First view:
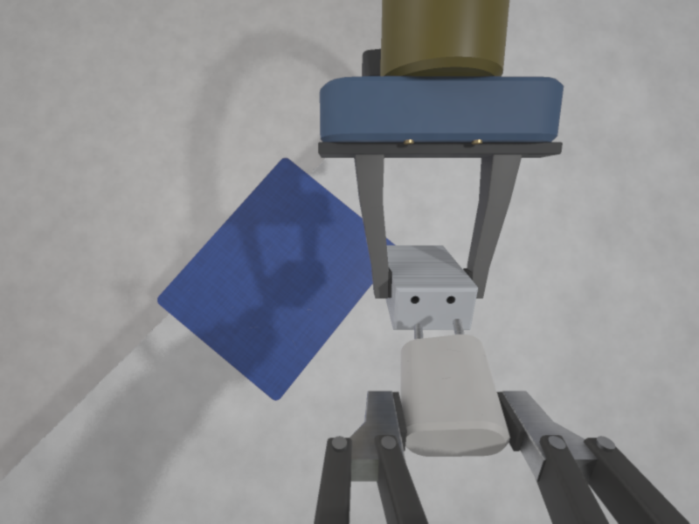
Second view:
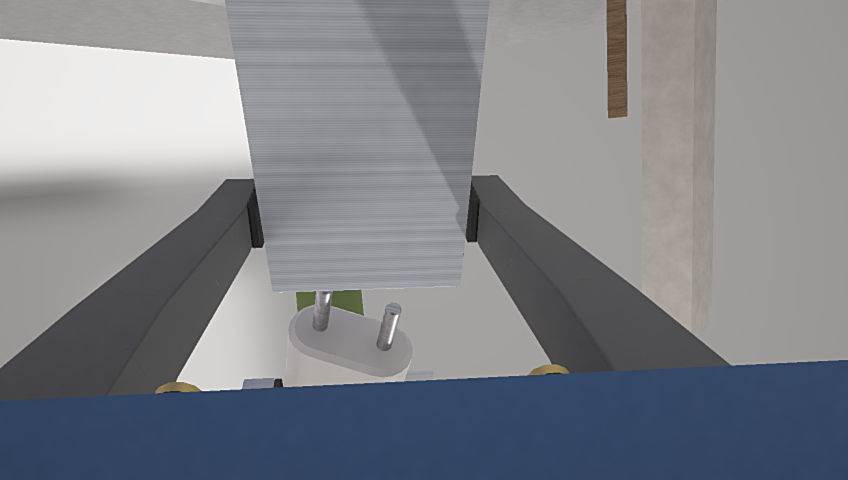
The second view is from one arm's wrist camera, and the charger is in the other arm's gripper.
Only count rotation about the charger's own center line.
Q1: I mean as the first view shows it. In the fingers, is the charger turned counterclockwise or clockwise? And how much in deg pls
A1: 17° counterclockwise
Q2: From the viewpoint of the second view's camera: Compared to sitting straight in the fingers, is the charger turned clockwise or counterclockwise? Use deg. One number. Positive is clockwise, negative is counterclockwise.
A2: 17
